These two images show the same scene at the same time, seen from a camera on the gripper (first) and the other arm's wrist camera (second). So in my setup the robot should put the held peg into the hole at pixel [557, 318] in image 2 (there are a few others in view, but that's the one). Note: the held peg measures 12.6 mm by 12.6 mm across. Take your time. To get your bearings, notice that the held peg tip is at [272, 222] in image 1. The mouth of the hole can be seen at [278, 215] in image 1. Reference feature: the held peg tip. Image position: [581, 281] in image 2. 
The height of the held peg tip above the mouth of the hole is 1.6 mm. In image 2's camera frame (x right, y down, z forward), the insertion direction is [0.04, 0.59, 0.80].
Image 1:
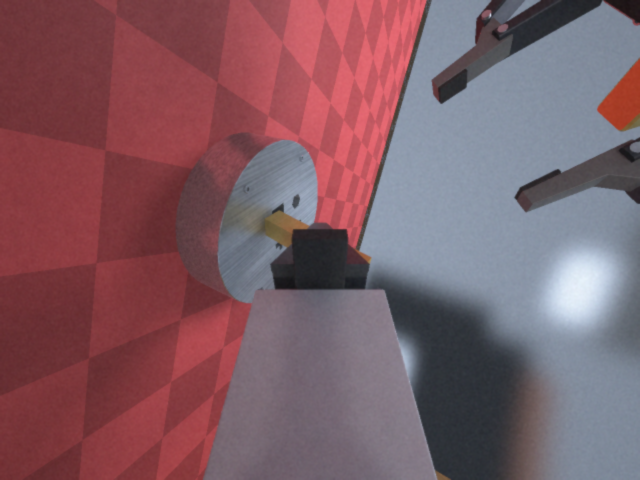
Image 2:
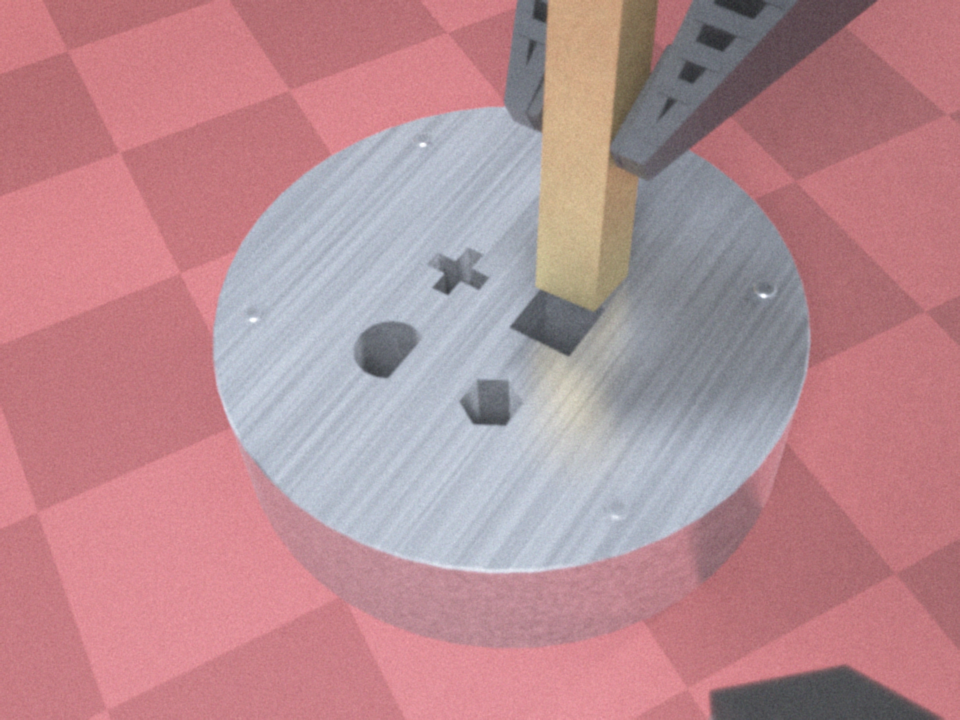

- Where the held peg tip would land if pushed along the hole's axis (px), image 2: [581, 286]

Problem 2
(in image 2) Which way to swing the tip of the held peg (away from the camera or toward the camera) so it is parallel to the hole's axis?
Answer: Away
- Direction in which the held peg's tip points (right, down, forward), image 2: [0.00, 0.72, 0.69]

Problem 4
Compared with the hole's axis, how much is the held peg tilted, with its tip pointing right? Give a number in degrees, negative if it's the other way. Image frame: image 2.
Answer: -2
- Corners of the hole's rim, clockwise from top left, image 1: [271, 211], [283, 202], [284, 219], [273, 228]
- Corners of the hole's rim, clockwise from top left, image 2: [546, 281], [605, 309], [569, 357], [508, 327]
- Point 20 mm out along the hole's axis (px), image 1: [305, 223]
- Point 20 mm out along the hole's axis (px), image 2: [558, 245]
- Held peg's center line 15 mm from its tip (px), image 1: [290, 232]

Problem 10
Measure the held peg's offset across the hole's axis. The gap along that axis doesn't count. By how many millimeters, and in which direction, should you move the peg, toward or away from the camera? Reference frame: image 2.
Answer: 8.0 mm toward the camera

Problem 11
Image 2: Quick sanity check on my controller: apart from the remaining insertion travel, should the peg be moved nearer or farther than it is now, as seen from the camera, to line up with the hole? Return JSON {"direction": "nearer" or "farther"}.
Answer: {"direction": "nearer"}
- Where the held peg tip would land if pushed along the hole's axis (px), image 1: [270, 222]
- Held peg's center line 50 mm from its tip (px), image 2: [601, 36]

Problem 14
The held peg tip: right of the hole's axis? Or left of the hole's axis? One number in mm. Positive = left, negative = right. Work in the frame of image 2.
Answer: -4.3

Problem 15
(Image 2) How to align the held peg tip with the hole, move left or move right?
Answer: Left
